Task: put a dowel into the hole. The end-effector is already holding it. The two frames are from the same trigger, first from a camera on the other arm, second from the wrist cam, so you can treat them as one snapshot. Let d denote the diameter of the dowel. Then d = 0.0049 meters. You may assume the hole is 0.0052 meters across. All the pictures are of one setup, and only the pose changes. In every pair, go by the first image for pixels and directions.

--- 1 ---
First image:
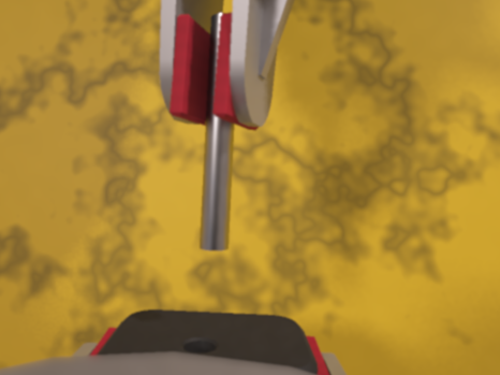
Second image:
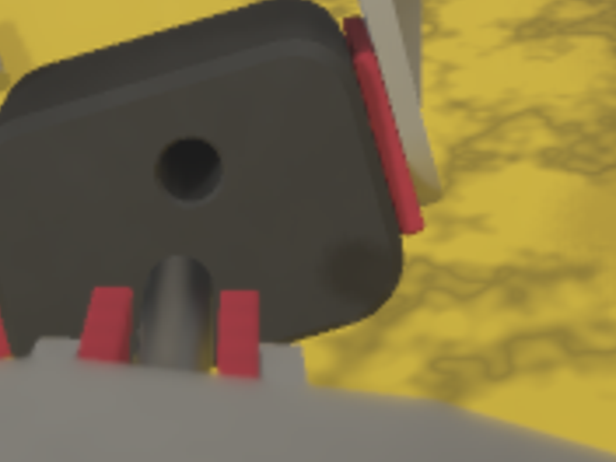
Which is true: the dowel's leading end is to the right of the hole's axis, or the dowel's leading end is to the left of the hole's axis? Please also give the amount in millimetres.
1.3 mm right
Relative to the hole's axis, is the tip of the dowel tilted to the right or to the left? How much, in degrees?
0.9° right
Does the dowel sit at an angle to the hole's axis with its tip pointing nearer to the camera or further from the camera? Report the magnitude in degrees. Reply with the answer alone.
0.4° further

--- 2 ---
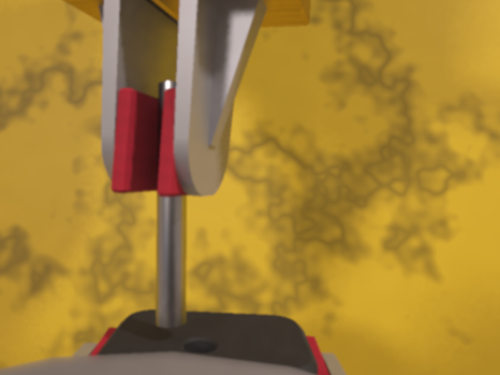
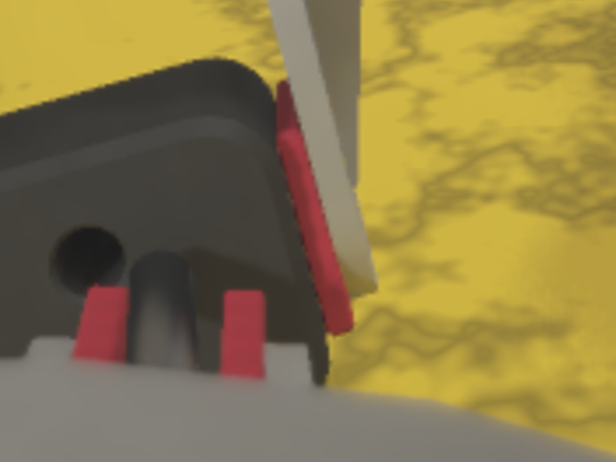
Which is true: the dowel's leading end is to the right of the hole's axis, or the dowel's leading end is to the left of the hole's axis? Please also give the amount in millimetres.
4.9 mm left
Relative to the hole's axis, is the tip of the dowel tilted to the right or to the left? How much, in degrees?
3.5° right
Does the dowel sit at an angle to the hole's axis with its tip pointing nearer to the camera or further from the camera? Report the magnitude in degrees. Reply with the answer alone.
1.4° nearer

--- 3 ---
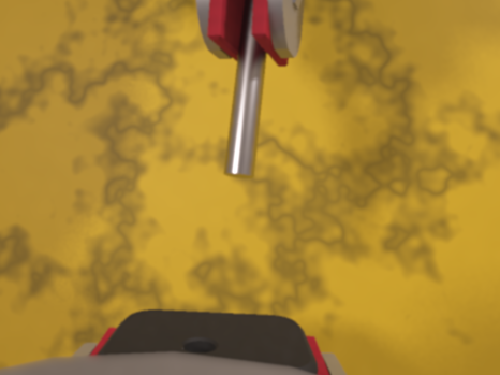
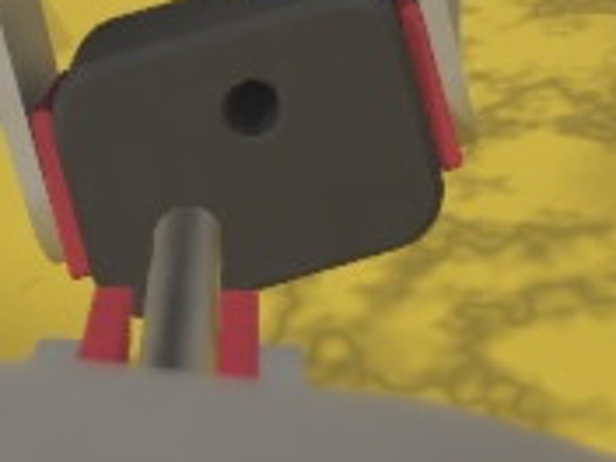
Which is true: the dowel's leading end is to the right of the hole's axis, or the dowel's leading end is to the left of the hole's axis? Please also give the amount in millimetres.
4.5 mm right
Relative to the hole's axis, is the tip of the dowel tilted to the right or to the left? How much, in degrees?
3.2° left
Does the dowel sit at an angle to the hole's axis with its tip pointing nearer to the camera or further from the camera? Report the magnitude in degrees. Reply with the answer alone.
9.1° nearer

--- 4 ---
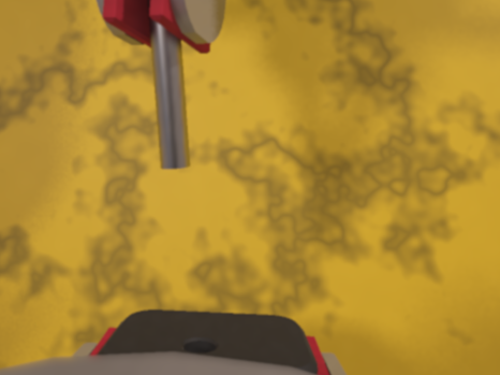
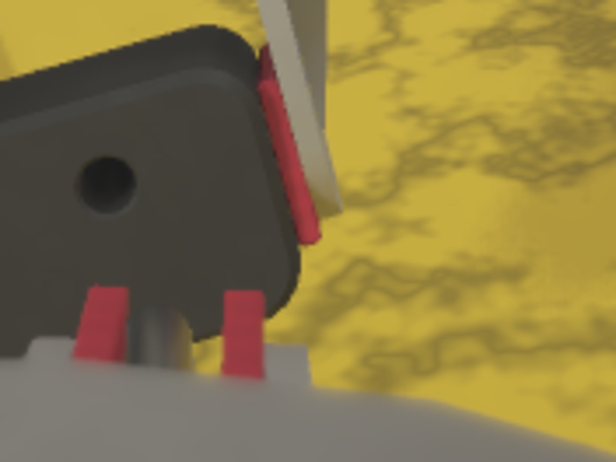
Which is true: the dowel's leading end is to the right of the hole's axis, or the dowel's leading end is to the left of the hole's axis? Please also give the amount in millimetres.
5.8 mm left
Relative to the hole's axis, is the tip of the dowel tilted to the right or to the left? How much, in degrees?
7.8° right
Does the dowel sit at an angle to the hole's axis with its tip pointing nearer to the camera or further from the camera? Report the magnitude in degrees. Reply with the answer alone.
8.2° further

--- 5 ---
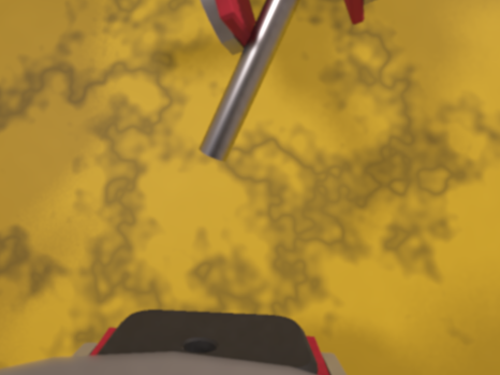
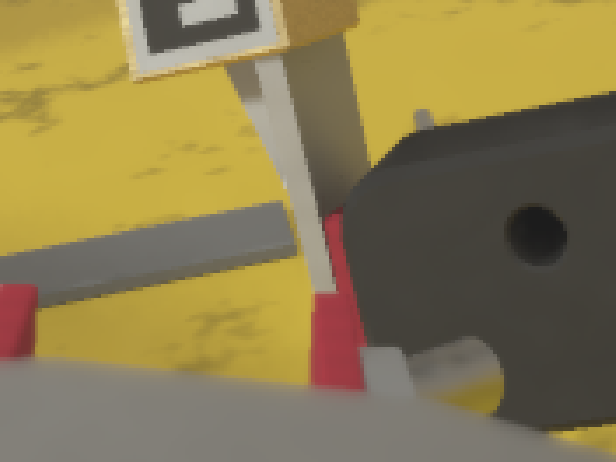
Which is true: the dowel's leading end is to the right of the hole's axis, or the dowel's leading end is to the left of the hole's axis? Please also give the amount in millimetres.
0.1 mm right
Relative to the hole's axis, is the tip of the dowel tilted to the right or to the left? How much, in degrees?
20.3° left
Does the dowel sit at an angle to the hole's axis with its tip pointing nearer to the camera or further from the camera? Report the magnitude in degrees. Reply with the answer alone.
13.9° further

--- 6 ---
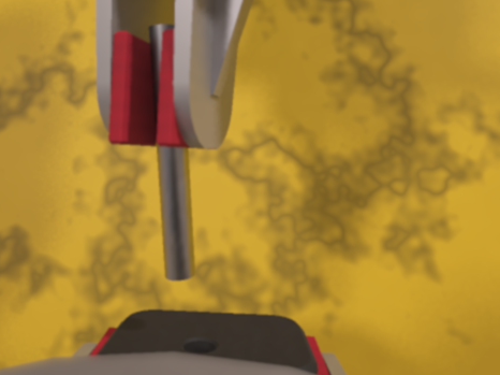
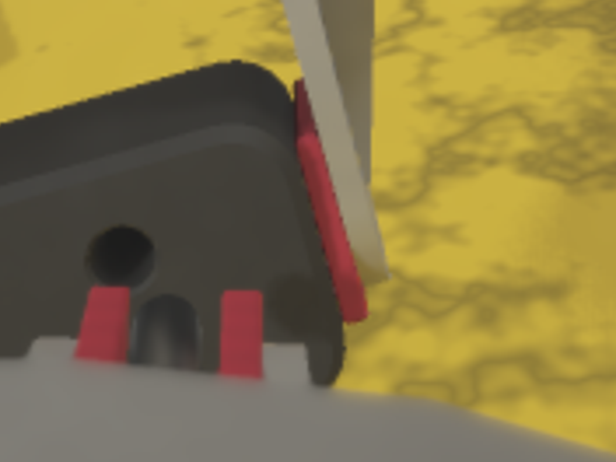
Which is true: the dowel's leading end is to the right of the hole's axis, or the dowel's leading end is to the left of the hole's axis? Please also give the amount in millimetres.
3.9 mm left
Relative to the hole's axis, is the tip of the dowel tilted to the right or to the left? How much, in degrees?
6.8° right
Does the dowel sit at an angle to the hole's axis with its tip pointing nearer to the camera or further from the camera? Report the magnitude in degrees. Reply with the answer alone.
9.4° further
